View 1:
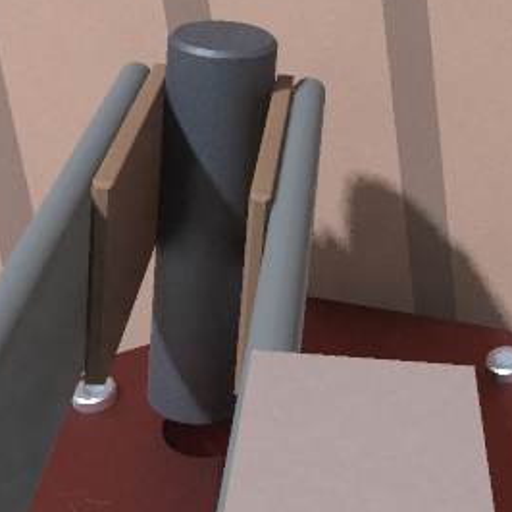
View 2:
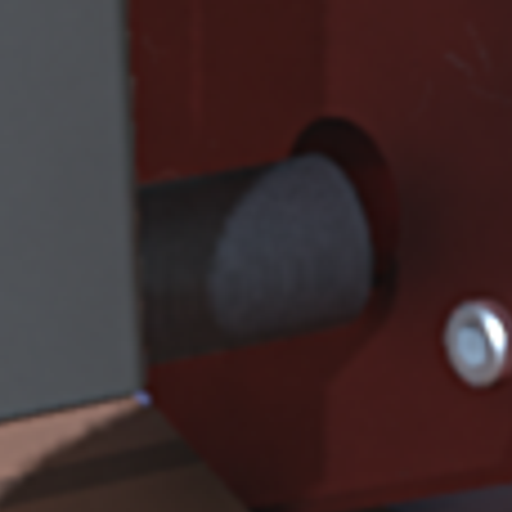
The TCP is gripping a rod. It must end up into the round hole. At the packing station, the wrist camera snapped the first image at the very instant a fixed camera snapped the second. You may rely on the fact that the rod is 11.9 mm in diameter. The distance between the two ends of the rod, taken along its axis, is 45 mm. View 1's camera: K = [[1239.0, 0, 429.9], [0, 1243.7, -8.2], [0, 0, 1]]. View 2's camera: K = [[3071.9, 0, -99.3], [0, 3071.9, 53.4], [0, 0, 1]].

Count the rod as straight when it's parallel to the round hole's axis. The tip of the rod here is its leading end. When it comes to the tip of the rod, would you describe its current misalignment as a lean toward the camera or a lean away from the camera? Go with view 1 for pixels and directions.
Toward
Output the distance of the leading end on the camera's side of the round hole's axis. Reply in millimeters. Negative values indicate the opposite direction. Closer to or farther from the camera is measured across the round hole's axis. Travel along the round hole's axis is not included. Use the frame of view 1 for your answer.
-2.0
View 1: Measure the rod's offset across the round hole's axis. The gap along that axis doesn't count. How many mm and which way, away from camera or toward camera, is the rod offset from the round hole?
2.0 mm away from the camera.
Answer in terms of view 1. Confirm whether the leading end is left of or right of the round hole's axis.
left
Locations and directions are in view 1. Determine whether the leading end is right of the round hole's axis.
no
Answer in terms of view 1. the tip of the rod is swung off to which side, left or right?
left
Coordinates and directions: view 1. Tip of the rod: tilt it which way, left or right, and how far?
10° to the right
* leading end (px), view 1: [198, 397]
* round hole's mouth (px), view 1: [216, 420]
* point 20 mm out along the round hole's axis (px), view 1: [196, 273]
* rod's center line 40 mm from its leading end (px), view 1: [220, 79]
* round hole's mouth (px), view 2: [339, 206]
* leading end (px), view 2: [333, 239]
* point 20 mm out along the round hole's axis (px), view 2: [102, 245]
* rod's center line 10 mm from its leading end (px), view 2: [202, 264]
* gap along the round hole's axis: 2.2 mm
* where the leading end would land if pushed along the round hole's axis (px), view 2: [358, 235]
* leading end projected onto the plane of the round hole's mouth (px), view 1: [200, 413]
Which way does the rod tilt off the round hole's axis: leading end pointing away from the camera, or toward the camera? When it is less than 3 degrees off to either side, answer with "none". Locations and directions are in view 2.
toward
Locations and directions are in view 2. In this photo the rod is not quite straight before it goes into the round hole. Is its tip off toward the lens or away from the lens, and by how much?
Toward the lens, 10°
